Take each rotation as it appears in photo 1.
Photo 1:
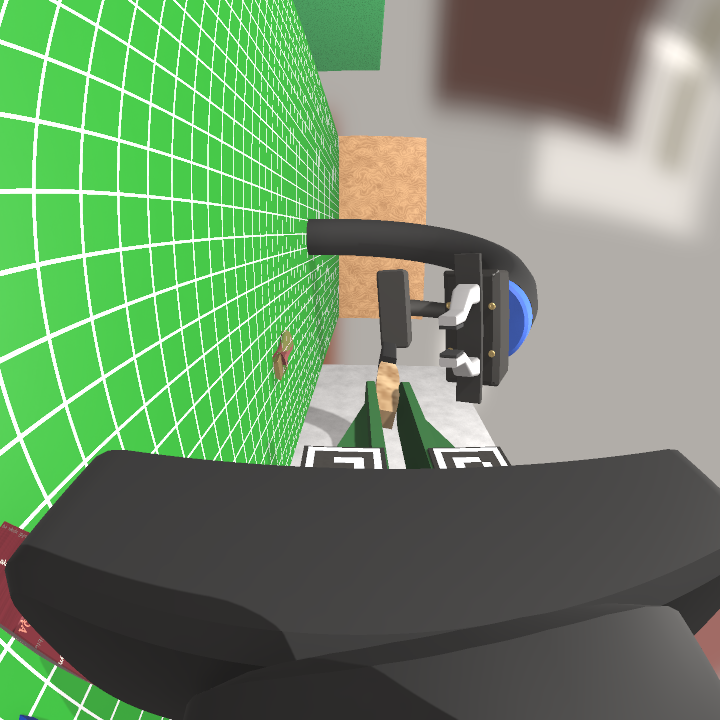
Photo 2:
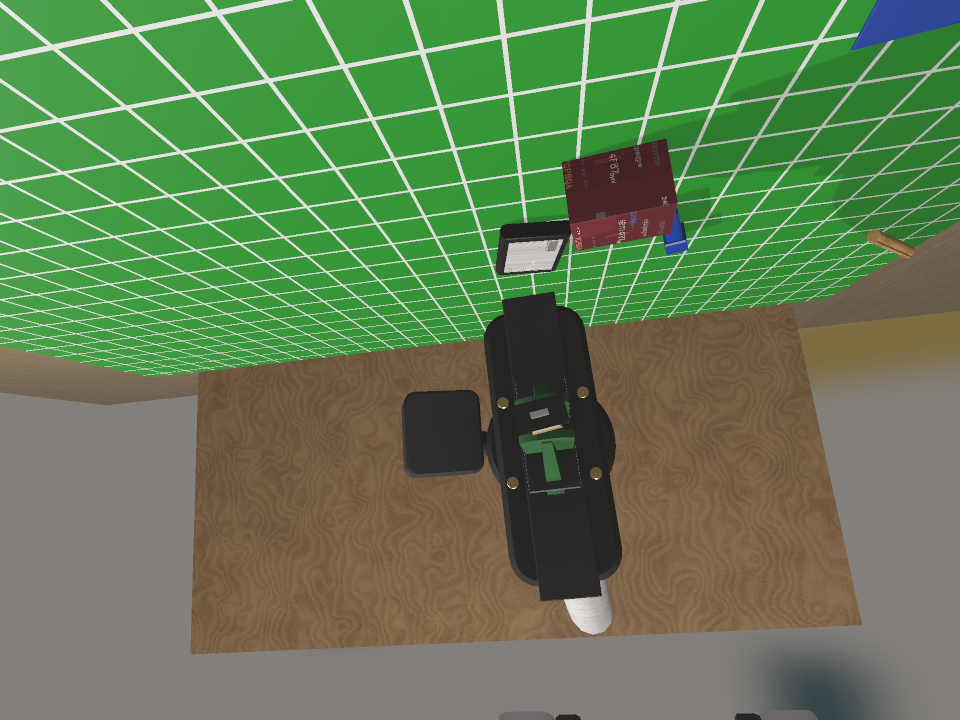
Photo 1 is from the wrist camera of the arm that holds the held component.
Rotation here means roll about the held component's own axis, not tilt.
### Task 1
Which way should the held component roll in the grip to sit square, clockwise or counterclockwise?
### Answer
counterclockwise

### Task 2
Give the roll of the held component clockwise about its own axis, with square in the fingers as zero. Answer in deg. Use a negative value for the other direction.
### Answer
7.4
